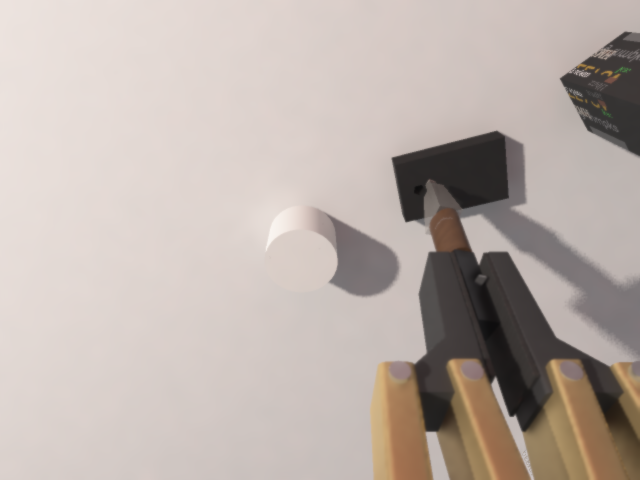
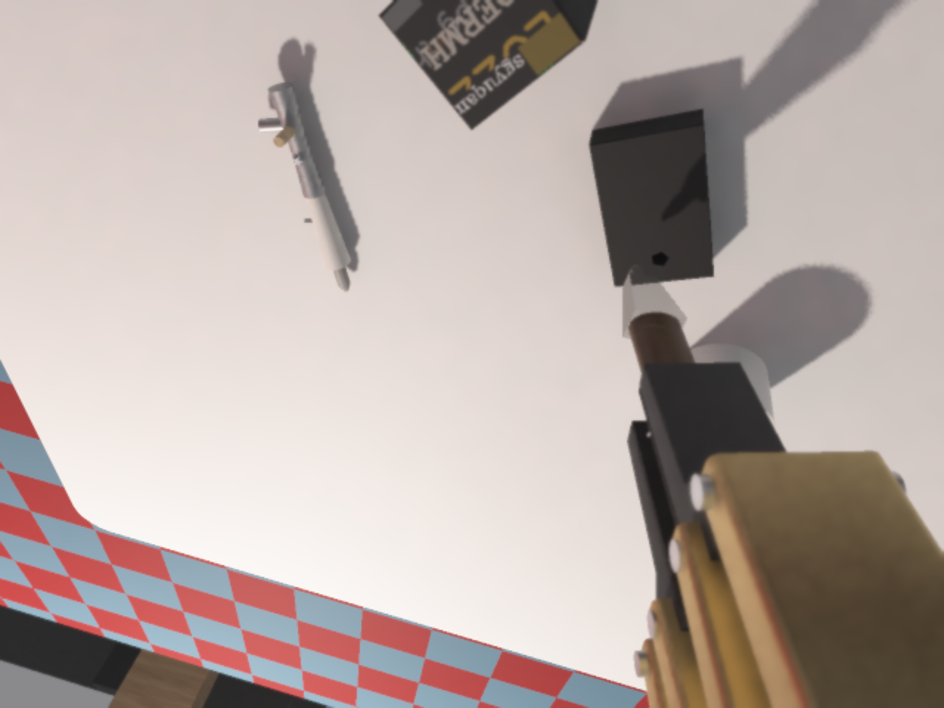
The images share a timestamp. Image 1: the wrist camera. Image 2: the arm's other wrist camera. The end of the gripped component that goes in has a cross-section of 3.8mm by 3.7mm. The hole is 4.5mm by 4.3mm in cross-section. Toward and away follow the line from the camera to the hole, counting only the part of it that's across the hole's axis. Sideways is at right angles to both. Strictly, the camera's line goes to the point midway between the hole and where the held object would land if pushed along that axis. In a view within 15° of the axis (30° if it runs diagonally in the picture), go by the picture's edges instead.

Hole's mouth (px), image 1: [419, 190]
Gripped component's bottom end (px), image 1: [429, 181]
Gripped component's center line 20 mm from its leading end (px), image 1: [441, 214]
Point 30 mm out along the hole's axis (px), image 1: [436, 223]
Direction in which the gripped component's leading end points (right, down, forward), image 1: [0.00, -0.68, 0.74]
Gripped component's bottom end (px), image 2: [634, 267]
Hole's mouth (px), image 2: [659, 259]
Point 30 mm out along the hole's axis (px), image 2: [657, 332]
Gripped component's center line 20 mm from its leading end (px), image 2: [650, 316]
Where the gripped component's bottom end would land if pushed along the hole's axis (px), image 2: [635, 251]
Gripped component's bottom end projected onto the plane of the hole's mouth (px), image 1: [425, 174]
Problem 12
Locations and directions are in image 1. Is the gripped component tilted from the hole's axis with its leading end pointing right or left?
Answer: Right
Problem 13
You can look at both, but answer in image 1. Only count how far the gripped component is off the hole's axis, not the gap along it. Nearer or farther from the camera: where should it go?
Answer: farther
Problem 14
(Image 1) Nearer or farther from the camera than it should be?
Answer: nearer
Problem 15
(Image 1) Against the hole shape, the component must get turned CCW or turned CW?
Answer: CCW
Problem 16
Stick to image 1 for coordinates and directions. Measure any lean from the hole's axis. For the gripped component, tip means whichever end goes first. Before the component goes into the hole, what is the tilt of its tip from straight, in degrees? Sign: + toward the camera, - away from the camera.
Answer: +11°
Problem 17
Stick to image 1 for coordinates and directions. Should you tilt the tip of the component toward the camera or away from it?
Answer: away
